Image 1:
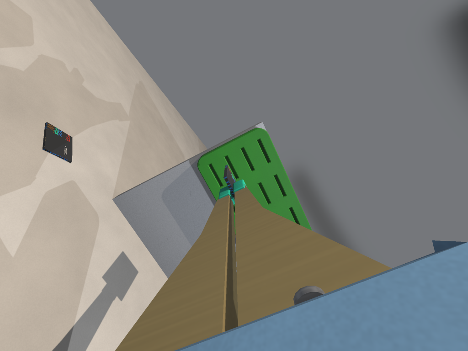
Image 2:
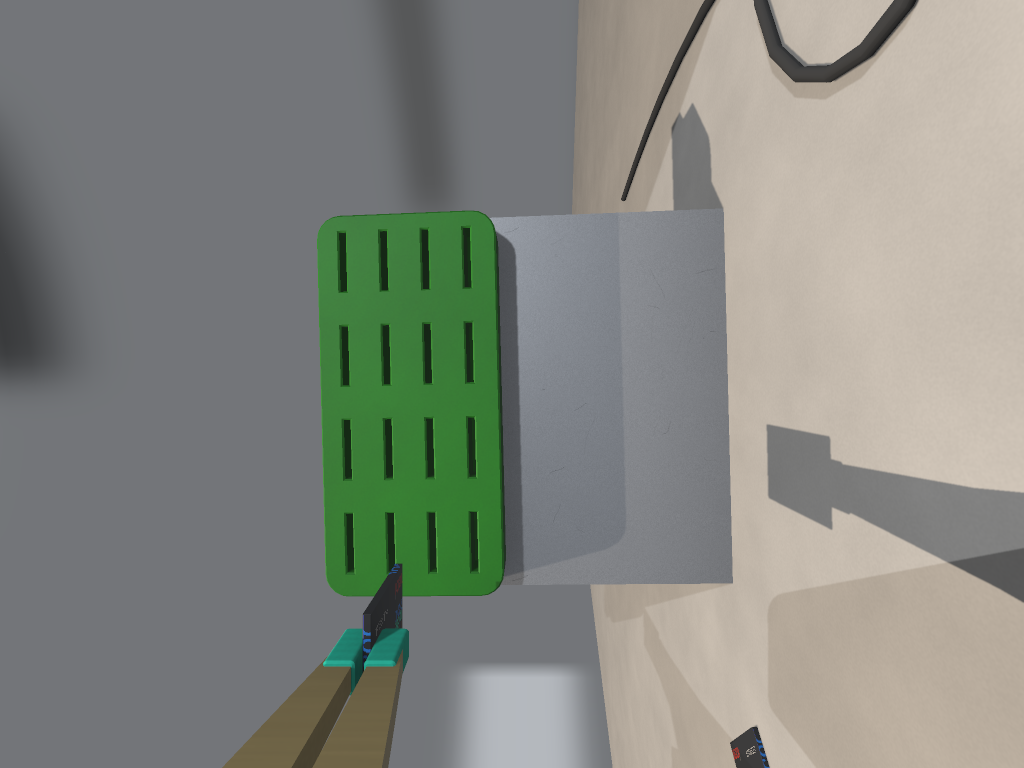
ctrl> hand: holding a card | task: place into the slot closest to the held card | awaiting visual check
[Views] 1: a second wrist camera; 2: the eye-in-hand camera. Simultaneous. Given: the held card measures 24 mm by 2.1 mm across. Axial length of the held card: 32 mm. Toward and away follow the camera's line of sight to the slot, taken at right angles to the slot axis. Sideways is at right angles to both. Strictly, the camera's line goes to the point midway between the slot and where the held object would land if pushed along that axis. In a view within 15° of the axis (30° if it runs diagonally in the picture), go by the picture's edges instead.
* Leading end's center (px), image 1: (233, 179)
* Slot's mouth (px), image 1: (231, 167)
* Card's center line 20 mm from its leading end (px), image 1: (233, 187)
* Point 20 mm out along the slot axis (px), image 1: (232, 172)
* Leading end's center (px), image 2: (399, 601)
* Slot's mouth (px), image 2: (432, 542)
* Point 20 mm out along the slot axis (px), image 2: (420, 561)
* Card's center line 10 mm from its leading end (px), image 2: (390, 617)
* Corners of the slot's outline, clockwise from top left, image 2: (428, 513), (435, 513), (436, 572), (429, 572)
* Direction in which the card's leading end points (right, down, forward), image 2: [0.00, 0.00, 1.00]
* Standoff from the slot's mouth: 48 mm
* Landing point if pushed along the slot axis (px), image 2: (432, 546)
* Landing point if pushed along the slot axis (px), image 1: (230, 166)
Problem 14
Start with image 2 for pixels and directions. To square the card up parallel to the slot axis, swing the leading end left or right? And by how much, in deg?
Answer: 2 degrees right
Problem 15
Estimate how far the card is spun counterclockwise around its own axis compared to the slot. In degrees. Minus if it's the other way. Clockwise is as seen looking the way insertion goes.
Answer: -1
